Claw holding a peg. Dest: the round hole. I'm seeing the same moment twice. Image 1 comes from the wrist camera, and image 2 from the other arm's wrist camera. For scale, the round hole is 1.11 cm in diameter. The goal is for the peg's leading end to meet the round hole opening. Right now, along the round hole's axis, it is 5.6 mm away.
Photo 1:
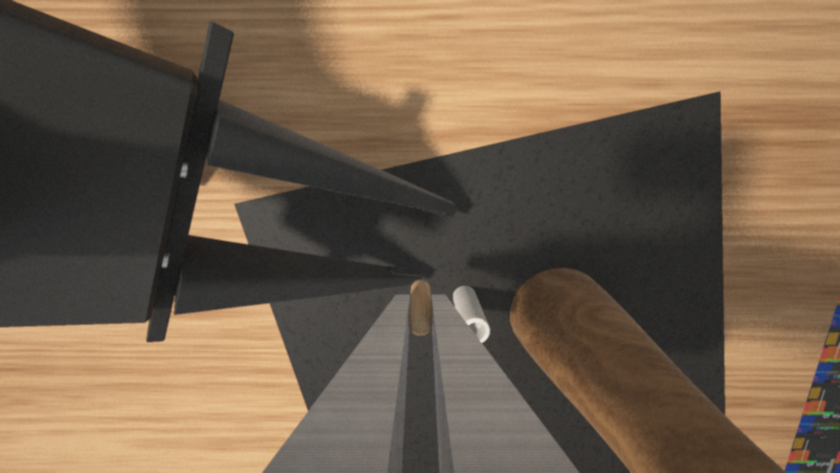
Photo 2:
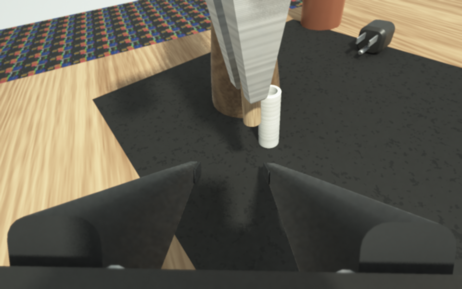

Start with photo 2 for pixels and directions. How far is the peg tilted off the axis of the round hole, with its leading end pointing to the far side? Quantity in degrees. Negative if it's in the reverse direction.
0
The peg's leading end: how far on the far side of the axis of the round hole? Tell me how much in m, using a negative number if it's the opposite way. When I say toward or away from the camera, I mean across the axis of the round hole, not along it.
-0.0392
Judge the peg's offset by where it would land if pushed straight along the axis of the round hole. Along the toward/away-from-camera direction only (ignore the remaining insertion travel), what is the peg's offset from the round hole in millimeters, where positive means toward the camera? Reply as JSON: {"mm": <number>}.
{"mm": 39.2}
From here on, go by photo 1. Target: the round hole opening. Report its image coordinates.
[475, 331]
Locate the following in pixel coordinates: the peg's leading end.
[420, 287]
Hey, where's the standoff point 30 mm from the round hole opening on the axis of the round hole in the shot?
[487, 366]
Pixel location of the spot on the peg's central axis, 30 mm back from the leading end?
[420, 316]
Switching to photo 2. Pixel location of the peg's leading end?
[252, 123]
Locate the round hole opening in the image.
[269, 90]
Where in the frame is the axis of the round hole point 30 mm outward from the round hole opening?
[269, 45]
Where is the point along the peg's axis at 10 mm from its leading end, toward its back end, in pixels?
[251, 107]
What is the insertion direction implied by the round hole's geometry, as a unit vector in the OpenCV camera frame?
[0.09, 0.71, 0.69]
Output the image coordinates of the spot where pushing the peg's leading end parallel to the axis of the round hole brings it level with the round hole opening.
[252, 130]
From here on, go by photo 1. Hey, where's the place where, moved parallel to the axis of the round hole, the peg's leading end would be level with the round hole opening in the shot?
[420, 283]
